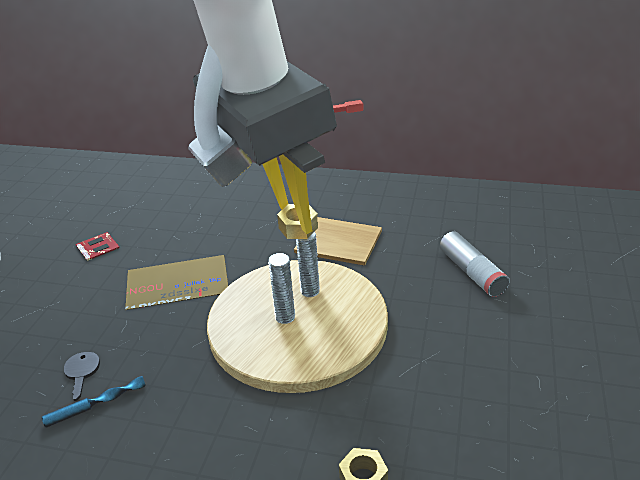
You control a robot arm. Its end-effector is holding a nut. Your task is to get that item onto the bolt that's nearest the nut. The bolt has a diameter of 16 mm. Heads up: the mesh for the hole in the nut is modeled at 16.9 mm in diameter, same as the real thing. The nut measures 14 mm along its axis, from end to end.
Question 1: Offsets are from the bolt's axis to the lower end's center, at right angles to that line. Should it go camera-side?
No.

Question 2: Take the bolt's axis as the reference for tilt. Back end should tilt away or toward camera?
away

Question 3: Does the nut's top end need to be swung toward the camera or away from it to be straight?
The top end needs to be swung away from the camera.

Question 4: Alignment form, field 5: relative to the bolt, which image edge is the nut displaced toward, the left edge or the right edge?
Left edge

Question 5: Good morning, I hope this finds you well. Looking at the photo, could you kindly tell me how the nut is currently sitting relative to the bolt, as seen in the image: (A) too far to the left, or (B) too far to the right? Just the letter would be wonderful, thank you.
A
